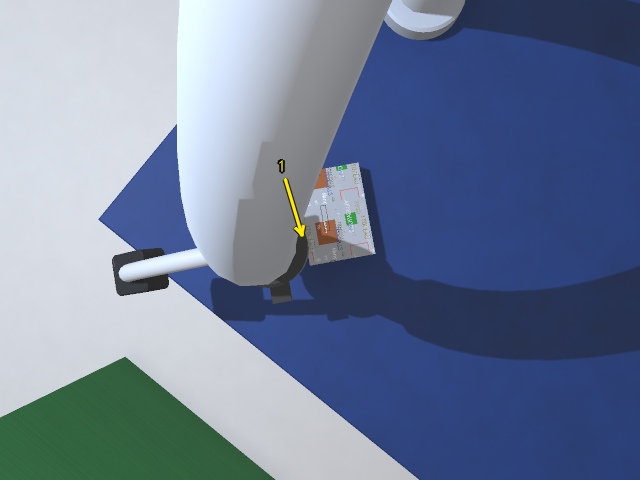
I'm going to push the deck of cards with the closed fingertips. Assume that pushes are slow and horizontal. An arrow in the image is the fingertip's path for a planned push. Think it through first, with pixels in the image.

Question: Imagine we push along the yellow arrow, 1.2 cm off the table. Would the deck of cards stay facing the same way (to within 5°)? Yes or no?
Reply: Center of mass: (334, 214)
Path: (285, 179) to (301, 234)
Looking along the push, its line passes 3.8 cm right of the center of mass.
The fingertip meets that side 84° from head-on, so it slides along it, and the force ends up near the center of mass.
Answer: Yes
